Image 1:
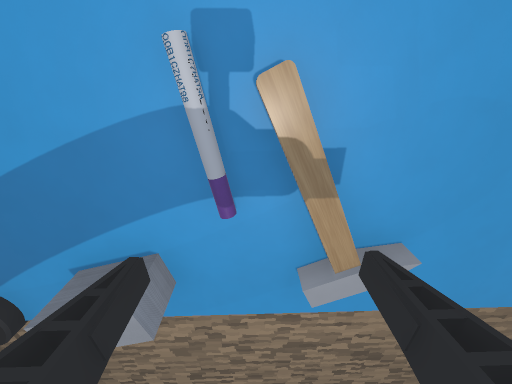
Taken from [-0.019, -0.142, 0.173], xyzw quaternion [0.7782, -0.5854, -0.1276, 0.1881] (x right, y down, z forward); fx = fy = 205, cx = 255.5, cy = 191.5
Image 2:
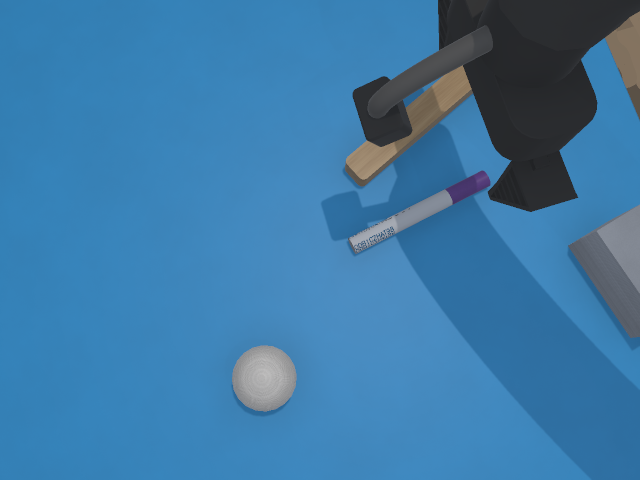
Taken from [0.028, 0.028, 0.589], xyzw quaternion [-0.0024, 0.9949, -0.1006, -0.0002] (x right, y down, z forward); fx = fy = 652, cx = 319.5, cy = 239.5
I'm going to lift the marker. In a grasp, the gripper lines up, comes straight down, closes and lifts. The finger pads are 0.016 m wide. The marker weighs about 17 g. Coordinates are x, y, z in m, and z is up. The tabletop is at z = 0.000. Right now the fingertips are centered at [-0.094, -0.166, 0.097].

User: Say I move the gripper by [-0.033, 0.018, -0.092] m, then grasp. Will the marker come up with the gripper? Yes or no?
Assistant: Yes
